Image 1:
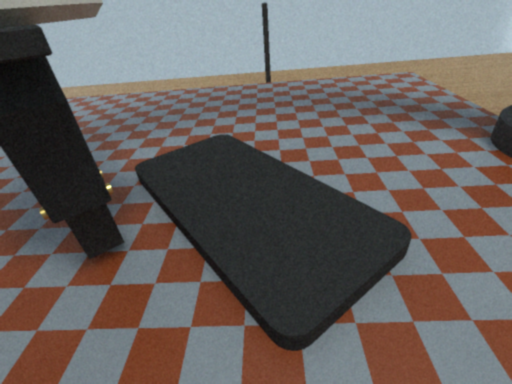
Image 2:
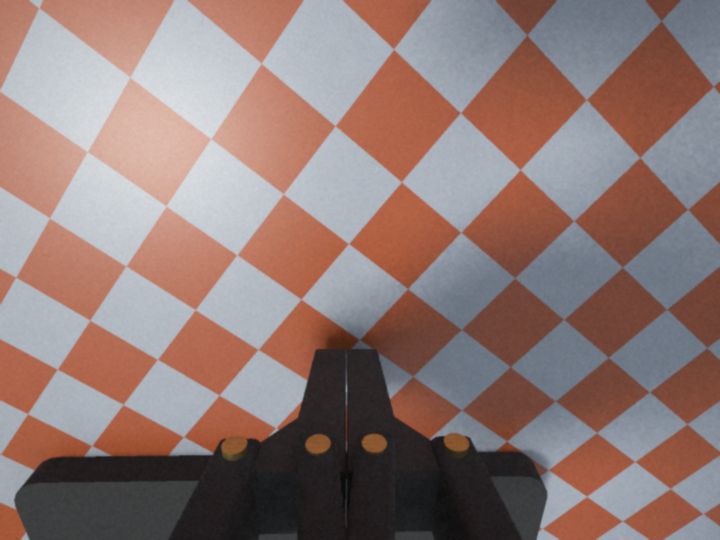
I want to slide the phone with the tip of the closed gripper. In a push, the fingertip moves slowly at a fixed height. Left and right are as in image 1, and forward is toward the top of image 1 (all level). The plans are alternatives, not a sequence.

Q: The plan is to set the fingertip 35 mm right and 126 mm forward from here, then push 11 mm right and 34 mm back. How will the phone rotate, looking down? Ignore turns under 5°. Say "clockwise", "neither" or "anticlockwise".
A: neither

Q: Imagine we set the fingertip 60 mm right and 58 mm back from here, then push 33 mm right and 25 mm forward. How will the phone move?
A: It slides, and turns counterclockwise by about 15° (seen from above).

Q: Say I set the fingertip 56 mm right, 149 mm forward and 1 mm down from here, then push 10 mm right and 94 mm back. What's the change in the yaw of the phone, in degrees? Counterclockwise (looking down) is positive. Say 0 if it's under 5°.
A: 14

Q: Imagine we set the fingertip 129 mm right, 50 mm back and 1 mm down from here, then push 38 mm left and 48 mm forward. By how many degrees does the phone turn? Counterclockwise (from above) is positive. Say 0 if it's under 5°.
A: 0

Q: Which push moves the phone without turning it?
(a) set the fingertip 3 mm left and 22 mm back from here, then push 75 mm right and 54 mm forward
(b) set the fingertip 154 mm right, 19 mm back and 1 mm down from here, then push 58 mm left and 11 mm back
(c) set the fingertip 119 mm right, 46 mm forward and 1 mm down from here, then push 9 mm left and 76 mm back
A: (a)

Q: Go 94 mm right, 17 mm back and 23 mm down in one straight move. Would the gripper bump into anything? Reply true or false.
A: true

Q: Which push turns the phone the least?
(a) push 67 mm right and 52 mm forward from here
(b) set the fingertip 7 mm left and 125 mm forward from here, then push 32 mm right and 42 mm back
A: (b)

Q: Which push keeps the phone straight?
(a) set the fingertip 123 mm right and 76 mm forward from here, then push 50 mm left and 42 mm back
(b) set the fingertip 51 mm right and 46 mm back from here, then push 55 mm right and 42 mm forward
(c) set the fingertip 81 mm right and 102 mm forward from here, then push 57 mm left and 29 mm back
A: (a)

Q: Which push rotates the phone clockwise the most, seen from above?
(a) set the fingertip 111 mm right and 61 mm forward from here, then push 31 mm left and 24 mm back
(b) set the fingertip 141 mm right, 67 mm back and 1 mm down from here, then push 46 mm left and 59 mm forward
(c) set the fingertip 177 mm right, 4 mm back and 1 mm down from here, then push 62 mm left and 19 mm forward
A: (c)

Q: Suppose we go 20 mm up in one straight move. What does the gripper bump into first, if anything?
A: Nothing

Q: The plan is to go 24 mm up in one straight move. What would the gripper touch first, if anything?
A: Nothing
